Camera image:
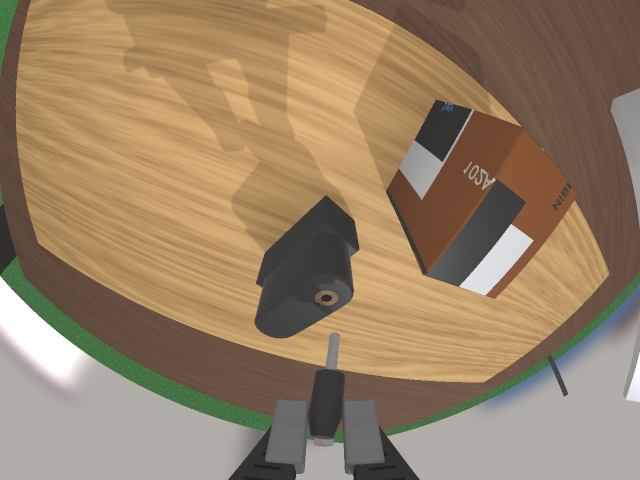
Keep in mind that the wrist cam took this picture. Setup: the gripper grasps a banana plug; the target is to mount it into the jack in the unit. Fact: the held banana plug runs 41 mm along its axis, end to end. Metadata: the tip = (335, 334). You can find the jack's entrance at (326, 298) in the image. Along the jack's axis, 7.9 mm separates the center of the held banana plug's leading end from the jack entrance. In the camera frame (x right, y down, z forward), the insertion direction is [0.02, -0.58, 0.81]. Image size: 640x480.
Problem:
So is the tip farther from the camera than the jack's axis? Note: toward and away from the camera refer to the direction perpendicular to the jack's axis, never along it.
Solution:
yes
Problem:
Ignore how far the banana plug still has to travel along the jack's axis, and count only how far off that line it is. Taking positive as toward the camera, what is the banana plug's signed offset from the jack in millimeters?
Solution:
-13.0 mm
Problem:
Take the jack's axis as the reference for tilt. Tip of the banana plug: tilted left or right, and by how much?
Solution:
Right by 6°
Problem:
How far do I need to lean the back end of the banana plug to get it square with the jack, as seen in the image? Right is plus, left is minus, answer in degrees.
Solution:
6°
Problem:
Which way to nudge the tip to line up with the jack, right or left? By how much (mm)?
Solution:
left, 3.1 mm
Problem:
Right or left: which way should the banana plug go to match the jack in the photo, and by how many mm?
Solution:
Left, 3.1 mm
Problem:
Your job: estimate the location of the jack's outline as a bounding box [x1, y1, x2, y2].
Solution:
[320, 294, 332, 301]
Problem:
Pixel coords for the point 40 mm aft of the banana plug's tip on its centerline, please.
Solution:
(322, 434)
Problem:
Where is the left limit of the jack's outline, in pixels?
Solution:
(320, 298)
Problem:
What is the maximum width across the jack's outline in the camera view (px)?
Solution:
11 px
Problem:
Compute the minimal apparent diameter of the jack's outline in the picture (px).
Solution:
7 px
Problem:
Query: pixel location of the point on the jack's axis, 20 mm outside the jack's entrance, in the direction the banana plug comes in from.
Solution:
(326, 344)
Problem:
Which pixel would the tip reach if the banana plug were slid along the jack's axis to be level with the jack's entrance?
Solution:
(334, 318)
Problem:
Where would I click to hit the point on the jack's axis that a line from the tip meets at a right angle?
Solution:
(326, 314)
